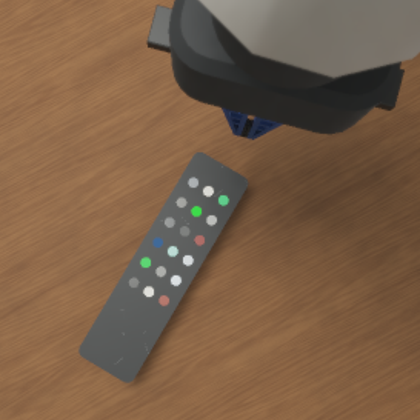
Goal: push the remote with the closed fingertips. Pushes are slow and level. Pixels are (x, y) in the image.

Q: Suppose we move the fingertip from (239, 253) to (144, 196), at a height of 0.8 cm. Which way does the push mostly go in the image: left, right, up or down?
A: left

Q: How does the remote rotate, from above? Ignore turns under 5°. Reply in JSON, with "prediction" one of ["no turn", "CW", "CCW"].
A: {"prediction": "CCW"}
